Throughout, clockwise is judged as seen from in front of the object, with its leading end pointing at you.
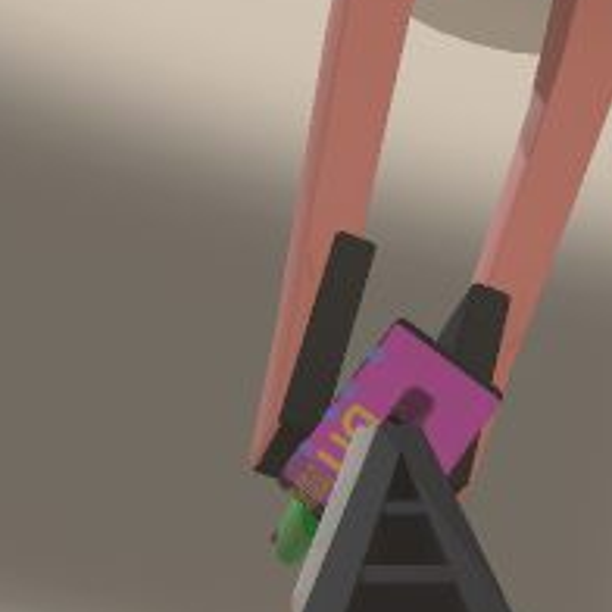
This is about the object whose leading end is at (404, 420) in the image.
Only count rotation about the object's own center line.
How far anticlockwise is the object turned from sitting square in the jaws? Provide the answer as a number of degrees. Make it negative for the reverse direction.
-18
